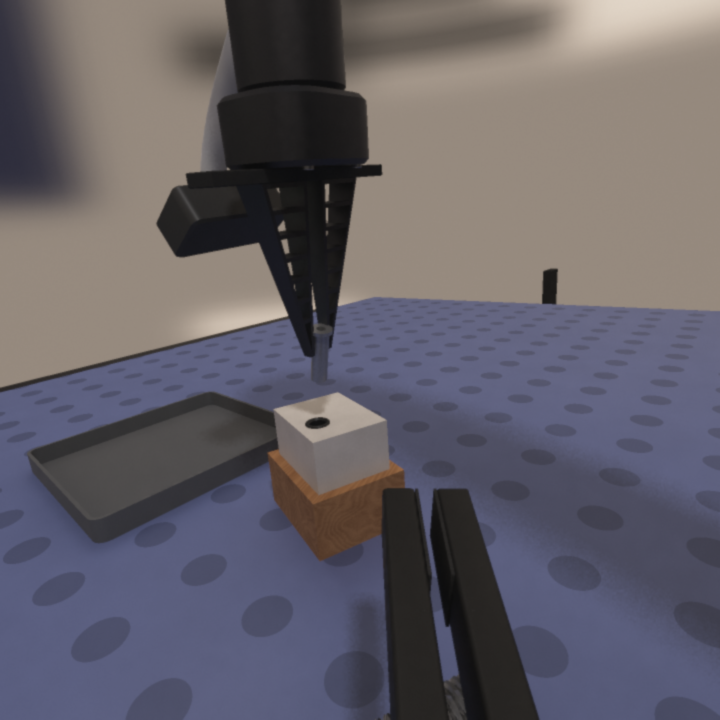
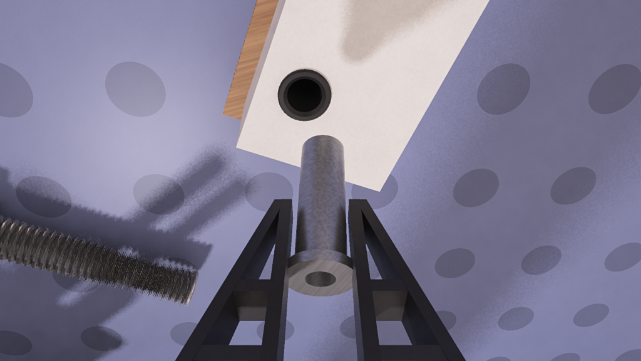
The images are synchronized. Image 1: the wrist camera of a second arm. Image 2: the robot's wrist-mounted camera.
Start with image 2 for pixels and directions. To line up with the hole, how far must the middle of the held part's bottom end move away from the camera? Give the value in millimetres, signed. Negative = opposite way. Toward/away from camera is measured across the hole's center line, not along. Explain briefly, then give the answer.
Image 2: leading end at [322, 150], hole at [304, 97]
Image 1: leading end at [318, 378], hole at [317, 421]
Let g be the gap along the axis, d the offset away from image 2's camera, and s the offset to the right in image 2
s ≈ 2.5 mm
In image 2 it looks 12.1 mm out along the axis: 0.37 g + 0.93 d - 0.03 s = 12.1
In image 1 it looks 24.5 mm out along the axis: 0.92 g - 0.24 d + 0.31 s = 24.5
Solving: g = 26.5 mm, d = 2.6 mm
Answer: -2.6

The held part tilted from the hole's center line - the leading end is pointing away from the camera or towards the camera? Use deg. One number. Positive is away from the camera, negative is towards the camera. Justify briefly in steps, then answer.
Leading end at [322, 150]
30 mm back along its center line: [320, 270]
If it were straight, that would be at [338, 240]
The difference has a component of 32.2 px away from the camera
At about 4.38 px/mm, that's 32.2 / 4.38 = 7.4 mm
Its tail end leans asin(7.4 / 30) = 14° that way, so its leading end points towards the camera
Answer: -14

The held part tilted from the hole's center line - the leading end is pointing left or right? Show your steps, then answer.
Leading end at [322, 150]
30 mm back along its center line: [320, 270]
If it were straight, that would be at [338, 240]
The difference has a component of 22.5 px left
At about 5.95 px/mm, that's 22.5 / 5.95 = 3.8 mm
Its tail end leans asin(3.8 / 30) = 7° that way, so its leading end points right
Answer: Right

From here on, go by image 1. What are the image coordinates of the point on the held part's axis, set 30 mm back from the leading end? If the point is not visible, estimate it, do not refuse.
[320, 331]

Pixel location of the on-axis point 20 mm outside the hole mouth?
[314, 389]

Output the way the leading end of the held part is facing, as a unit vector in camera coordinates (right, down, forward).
[-0.08, 0.87, 0.49]

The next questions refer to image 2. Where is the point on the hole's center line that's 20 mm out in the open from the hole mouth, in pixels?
[308, 129]

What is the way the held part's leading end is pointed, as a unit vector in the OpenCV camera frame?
[0.02, -0.74, 0.67]

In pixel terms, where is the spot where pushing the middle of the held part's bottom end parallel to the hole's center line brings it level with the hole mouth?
[314, 104]

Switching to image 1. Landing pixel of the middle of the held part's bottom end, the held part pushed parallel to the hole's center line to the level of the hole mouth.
[323, 420]
